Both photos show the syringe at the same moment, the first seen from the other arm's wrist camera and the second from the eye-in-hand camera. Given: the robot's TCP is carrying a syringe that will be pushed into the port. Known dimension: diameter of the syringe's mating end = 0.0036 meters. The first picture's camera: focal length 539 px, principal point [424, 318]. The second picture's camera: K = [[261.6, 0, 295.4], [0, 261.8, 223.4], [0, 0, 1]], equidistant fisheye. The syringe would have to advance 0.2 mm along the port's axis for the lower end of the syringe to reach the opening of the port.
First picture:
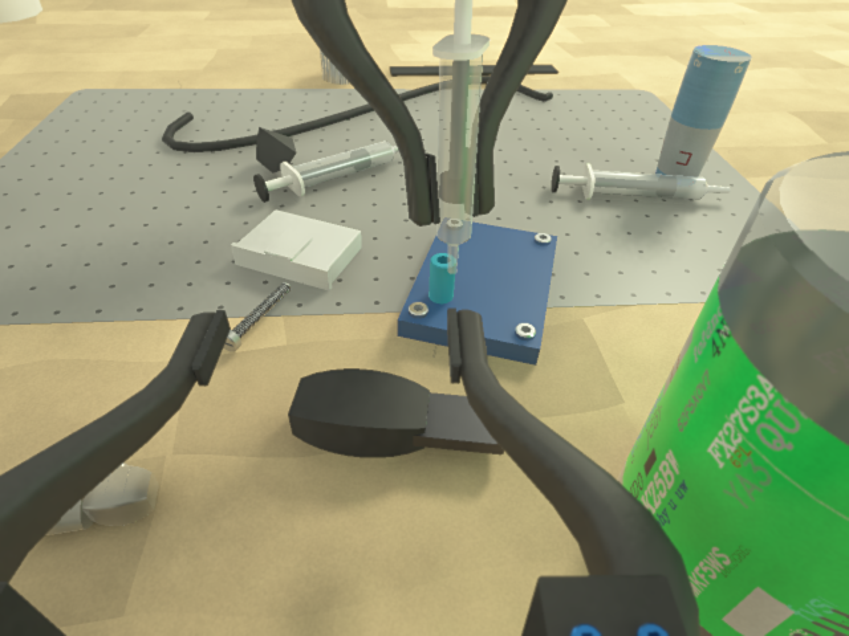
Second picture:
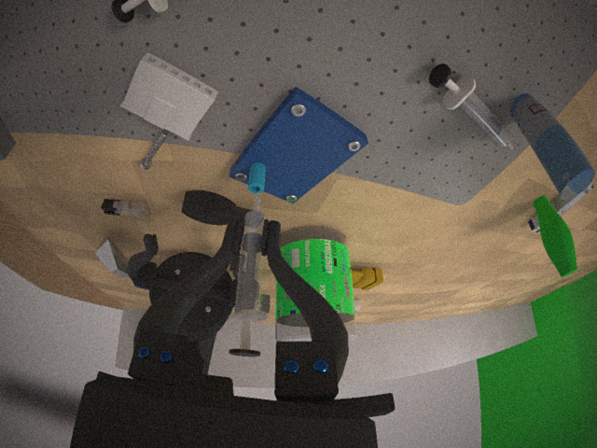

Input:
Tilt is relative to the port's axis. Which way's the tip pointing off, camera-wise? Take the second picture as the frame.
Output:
Away from the camera.
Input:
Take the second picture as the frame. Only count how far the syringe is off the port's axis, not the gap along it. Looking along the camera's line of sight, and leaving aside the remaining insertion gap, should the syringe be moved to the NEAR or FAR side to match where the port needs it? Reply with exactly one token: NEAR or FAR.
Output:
NEAR
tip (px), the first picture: [452, 271]
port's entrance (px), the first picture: [443, 259]
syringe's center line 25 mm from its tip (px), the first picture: [455, 198]
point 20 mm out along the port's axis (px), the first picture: [447, 205]
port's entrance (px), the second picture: [255, 189]
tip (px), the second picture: [257, 197]
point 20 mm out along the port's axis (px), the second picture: [252, 221]
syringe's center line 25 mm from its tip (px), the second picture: [253, 236]
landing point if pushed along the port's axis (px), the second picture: [257, 197]
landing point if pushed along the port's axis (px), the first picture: [452, 271]
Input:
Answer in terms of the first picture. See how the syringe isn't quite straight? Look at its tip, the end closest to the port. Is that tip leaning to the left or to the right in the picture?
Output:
Right
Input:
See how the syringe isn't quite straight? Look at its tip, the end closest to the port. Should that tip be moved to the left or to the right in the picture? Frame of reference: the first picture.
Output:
Left
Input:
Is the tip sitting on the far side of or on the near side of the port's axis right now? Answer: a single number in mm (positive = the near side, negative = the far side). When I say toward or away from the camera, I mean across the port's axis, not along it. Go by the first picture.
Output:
6.1
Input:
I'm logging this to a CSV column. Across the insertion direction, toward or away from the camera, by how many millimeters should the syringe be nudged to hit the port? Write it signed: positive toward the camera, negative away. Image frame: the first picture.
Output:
-6.1
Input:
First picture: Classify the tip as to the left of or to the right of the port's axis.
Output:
right
